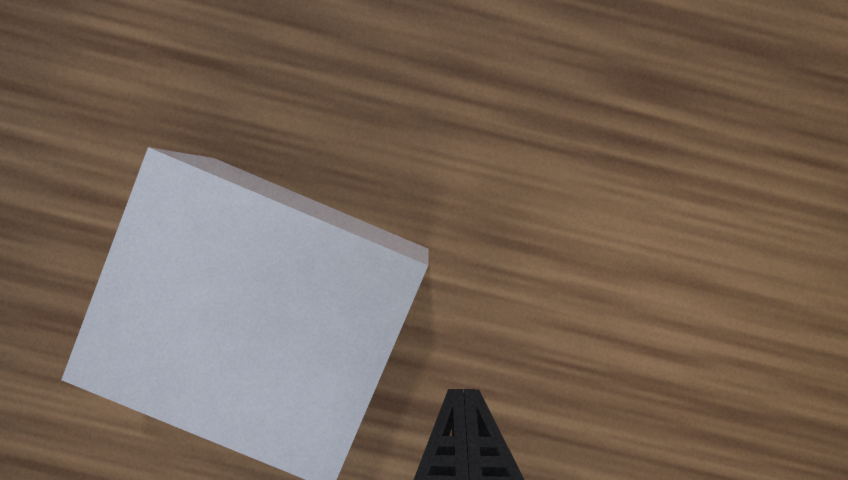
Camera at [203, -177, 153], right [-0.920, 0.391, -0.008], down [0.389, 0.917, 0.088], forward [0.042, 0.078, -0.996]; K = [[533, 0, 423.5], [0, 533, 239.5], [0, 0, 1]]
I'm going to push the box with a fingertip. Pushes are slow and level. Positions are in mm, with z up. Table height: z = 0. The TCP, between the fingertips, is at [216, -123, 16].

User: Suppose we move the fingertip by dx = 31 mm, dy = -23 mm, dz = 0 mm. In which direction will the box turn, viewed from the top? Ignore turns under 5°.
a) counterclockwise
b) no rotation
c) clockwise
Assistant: c

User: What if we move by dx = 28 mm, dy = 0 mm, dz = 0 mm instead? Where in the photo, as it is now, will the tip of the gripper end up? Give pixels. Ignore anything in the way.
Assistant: [364, 440]
